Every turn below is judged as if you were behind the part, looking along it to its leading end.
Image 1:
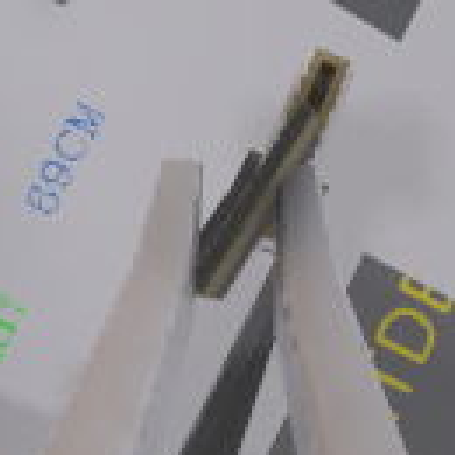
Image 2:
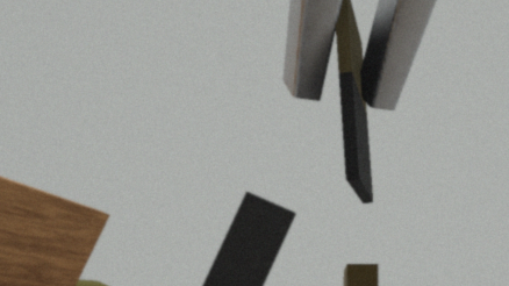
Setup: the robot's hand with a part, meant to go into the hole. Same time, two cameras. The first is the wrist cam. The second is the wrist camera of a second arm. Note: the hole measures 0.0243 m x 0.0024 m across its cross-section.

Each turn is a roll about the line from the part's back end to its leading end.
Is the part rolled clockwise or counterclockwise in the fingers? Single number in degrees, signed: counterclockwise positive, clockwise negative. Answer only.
-29
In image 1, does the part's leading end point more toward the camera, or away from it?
away
